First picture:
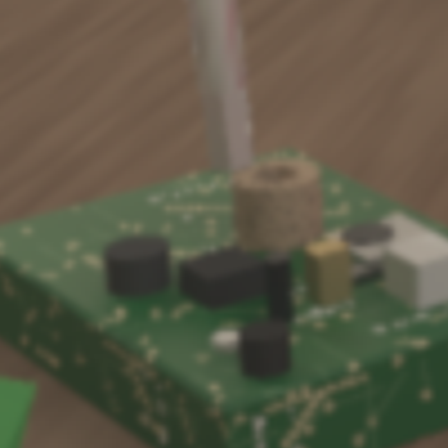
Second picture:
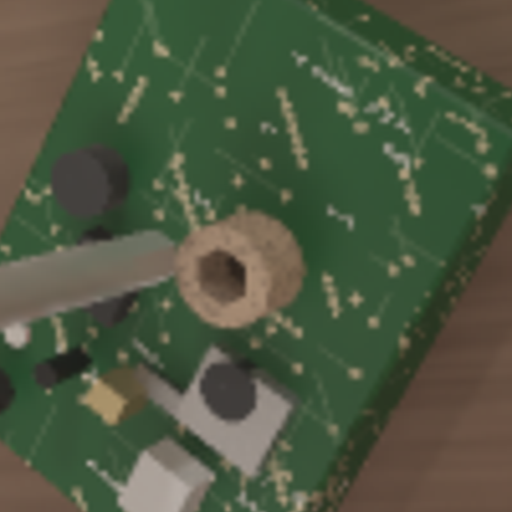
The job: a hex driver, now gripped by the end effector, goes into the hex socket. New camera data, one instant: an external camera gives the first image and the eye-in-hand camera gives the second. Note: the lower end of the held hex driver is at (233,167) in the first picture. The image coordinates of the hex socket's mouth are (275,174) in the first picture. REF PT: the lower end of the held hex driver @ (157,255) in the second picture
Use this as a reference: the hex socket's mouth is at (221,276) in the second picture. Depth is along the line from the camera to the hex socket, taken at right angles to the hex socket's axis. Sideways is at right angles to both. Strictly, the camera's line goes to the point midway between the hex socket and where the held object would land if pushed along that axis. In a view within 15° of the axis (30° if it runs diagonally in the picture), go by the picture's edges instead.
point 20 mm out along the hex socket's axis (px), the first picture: (266,18)
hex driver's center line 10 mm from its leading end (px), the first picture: (223,87)
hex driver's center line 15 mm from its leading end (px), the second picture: (85,274)
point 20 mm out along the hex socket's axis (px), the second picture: (125,320)
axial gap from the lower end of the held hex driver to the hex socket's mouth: 0.003 m
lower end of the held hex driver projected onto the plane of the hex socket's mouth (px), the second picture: (170,250)
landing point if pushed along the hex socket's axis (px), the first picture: (234,188)
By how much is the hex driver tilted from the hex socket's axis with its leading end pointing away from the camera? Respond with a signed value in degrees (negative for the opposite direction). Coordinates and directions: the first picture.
-3
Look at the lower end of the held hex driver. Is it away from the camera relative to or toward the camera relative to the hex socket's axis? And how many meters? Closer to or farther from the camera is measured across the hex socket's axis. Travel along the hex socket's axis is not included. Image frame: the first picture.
toward, 0.004 m
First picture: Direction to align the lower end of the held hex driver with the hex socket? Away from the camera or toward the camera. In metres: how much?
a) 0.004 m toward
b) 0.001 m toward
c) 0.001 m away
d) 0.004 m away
d
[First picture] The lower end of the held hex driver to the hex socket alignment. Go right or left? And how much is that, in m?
right, 0.005 m
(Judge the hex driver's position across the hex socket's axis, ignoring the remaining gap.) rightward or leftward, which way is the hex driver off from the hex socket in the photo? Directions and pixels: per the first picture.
leftward
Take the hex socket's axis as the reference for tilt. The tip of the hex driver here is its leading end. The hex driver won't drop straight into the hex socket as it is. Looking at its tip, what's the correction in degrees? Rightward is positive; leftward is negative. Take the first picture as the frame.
-3°
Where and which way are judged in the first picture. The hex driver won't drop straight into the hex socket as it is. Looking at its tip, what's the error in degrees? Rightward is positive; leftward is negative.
+3°
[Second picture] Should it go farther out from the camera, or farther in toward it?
Farther in toward the camera, 4 mm.
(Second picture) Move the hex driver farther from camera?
No
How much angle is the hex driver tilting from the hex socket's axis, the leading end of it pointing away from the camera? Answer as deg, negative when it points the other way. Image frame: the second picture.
3
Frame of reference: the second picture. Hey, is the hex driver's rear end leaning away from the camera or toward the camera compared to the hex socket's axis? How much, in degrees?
toward, 3°
